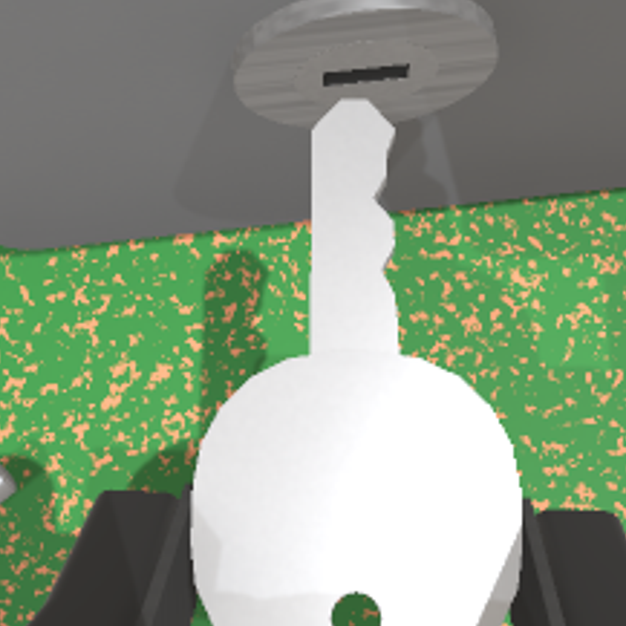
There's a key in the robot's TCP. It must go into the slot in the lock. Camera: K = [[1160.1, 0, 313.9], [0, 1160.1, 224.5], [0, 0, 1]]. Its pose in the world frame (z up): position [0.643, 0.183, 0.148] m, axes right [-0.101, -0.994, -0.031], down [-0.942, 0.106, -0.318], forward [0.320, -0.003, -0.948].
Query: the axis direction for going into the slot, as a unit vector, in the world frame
[1.00, 0.00, 0.00]
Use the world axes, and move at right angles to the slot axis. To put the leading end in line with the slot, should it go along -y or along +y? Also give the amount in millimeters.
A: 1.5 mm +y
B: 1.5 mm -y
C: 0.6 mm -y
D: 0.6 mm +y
B
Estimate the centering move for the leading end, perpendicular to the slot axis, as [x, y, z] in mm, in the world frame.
[0.0, -1.5, -0.3]
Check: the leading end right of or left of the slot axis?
left
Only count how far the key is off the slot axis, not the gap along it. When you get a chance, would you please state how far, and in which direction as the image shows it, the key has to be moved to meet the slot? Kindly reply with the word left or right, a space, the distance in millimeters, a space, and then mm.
right 1.5 mm
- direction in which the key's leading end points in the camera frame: [0.01, -0.95, 0.32]
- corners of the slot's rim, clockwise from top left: [322, 72], [409, 63], [408, 77], [323, 86]
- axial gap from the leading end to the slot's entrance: 3.0 mm
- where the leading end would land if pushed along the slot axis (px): [350, 75]
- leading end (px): [353, 104]
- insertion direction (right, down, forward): [-0.10, -0.94, 0.32]
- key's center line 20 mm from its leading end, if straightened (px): [379, 314]
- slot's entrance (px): [366, 75]
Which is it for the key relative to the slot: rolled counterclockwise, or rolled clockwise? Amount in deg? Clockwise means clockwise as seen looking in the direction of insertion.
0.0°
